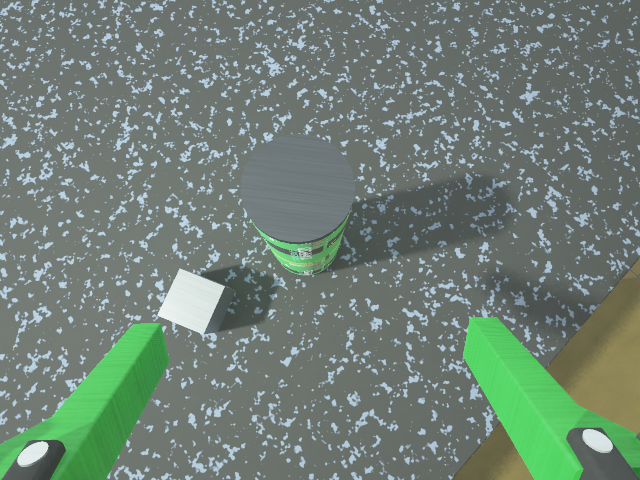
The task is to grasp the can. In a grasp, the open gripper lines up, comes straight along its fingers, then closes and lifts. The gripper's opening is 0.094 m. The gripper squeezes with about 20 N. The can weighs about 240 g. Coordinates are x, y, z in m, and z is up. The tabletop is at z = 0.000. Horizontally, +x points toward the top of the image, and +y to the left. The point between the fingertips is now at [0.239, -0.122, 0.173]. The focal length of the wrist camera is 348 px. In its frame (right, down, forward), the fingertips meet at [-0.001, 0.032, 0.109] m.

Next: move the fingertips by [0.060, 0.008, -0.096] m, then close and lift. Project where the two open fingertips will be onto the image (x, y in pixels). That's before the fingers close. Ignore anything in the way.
[228, 230] and [380, 228]

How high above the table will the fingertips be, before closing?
0.077 m

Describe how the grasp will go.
It's held firmly, and lifts cleanly.

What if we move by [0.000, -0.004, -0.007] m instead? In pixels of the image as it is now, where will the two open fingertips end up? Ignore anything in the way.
[186, 342] and [469, 336]

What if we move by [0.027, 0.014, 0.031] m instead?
[65, 236] and [453, 230]

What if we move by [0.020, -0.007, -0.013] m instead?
[205, 283] and [466, 279]

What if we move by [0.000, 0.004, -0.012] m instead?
[170, 340] and [441, 335]

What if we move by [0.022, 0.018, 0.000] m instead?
[116, 274] and [406, 269]

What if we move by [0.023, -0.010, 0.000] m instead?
[203, 269] and [490, 264]

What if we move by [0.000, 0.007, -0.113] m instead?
[231, 329] and [380, 327]

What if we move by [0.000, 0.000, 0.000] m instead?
[165, 343] and [466, 338]
